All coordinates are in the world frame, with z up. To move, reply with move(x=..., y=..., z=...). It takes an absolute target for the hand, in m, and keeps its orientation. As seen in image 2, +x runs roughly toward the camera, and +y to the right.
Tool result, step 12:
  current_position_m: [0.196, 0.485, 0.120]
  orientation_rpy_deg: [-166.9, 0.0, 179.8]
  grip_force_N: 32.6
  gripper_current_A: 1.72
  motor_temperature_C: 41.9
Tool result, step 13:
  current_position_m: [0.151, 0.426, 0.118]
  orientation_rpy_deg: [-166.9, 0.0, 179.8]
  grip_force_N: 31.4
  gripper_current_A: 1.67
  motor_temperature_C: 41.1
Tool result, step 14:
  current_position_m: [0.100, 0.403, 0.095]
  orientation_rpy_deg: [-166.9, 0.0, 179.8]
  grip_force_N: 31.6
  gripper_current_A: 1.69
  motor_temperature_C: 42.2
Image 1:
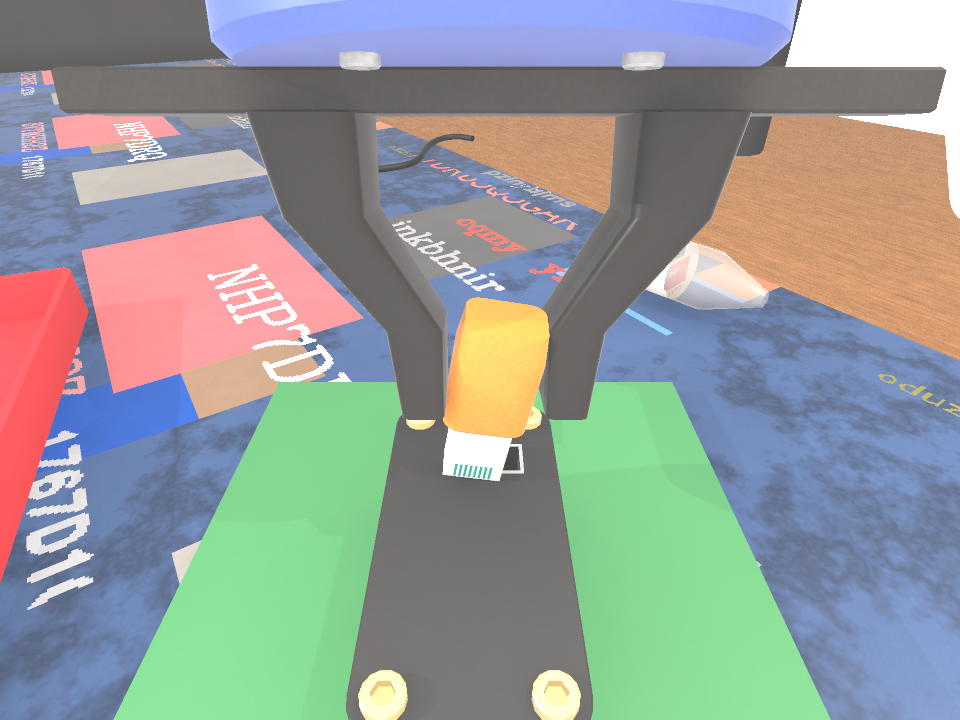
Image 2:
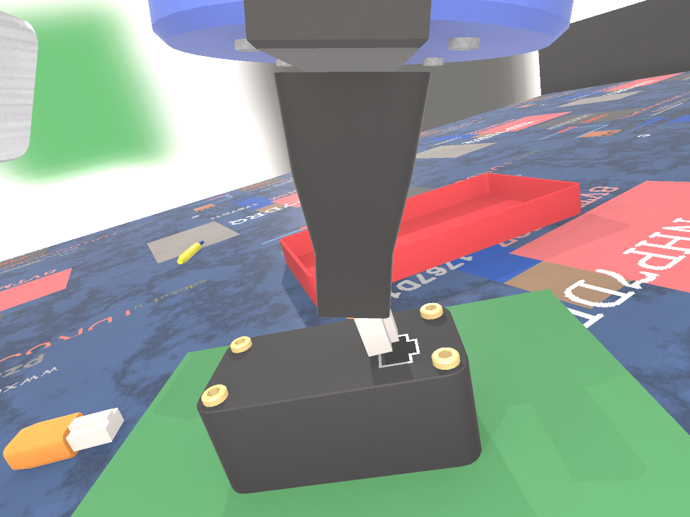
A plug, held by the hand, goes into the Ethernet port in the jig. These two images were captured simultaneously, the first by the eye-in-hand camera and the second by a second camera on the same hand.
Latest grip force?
31.6 N

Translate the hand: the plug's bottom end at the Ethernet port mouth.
move(x=0.104, y=0.407, z=0.094)

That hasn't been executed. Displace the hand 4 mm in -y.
move(x=0.100, y=0.399, z=0.095)

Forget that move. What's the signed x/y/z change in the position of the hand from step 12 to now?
[-0.096, -0.082, -0.025]
